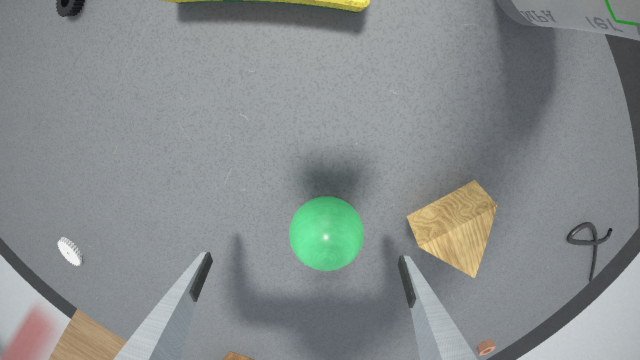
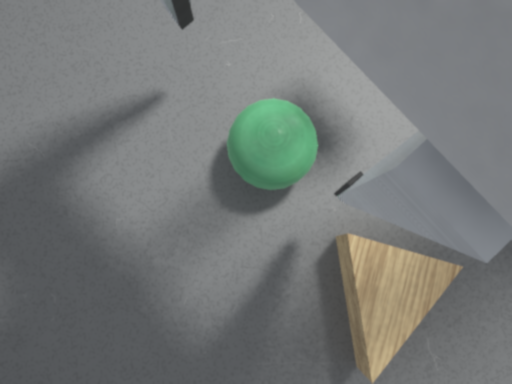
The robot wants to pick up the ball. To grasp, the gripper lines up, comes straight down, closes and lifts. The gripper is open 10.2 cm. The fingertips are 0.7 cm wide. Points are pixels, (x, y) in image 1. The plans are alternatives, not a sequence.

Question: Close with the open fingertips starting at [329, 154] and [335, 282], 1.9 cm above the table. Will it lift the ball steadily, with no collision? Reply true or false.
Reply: true

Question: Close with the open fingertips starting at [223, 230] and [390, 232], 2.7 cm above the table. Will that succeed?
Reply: Yes.
